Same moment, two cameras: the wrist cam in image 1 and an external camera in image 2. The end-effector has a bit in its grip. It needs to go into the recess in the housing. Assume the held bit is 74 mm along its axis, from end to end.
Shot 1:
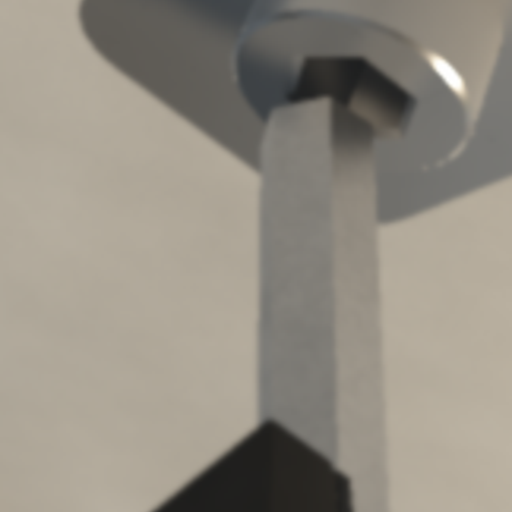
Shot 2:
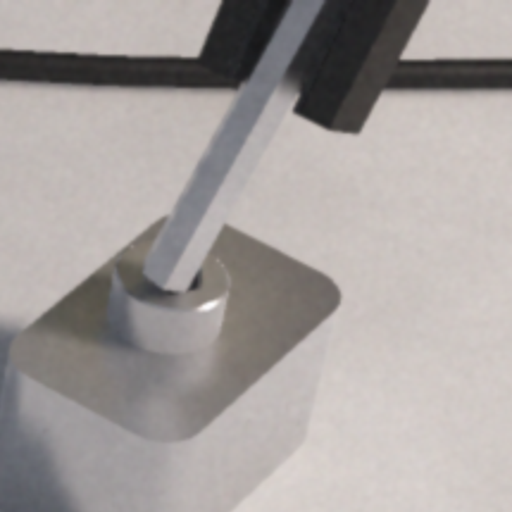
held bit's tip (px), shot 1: [316, 130]
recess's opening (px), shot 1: [349, 98]
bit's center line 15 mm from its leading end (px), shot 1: [318, 285]
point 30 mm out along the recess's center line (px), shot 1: [216, 441]
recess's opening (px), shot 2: [172, 273]
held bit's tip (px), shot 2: [163, 278]
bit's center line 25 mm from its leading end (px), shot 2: [233, 153]
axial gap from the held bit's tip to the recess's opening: 1.4 mm
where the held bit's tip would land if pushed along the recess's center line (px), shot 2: [161, 285]
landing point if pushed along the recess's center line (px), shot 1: [321, 116]
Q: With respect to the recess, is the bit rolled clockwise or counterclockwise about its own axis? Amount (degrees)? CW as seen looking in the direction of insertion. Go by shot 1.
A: clockwise, 3°
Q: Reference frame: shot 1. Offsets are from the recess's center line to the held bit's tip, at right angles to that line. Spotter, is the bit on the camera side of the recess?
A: No
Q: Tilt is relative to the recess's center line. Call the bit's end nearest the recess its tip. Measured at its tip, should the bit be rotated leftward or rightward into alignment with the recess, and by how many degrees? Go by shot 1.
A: Rightward, 16°
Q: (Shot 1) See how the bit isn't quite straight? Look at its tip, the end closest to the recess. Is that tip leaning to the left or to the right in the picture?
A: Left
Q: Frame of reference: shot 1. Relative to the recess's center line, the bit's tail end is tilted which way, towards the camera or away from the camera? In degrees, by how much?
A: towards, 11°
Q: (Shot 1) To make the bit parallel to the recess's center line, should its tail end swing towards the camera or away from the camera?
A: away
